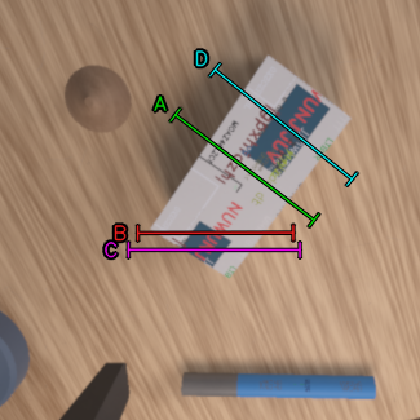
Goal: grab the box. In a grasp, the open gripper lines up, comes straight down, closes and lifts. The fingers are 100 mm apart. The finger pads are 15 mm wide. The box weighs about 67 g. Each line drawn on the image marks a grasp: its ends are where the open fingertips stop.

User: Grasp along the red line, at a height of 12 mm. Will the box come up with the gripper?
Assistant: No
